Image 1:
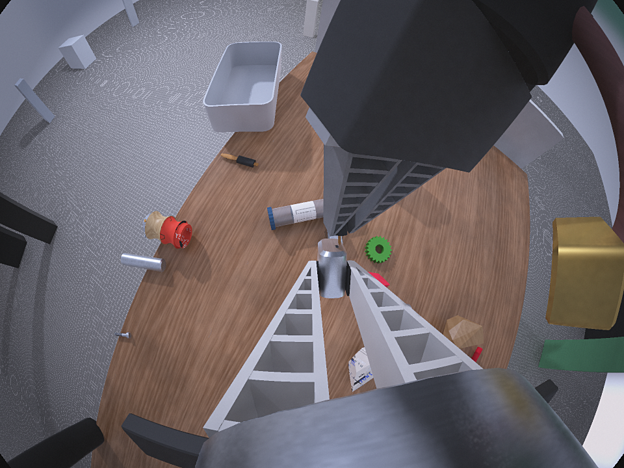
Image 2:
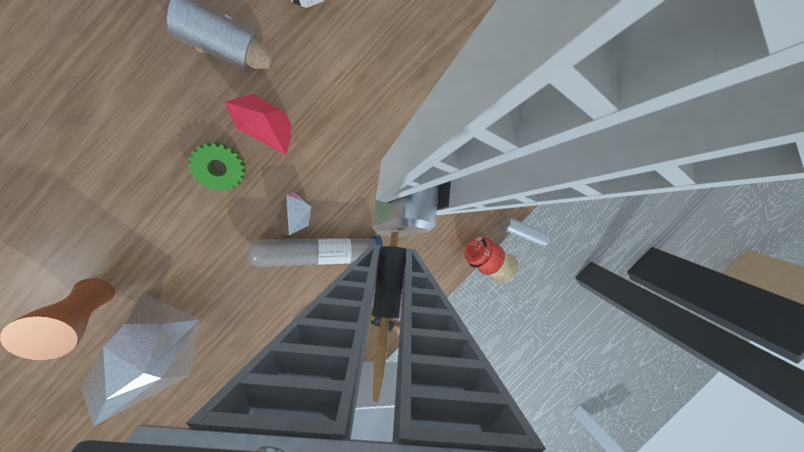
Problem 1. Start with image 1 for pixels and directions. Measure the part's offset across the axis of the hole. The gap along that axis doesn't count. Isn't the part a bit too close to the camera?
No

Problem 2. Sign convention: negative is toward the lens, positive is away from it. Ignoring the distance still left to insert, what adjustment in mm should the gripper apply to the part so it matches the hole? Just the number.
-1.5

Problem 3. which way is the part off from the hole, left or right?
right

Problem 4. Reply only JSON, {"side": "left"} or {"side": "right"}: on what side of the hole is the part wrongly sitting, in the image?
{"side": "right"}

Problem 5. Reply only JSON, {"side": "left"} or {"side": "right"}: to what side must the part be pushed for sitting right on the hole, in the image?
{"side": "left"}
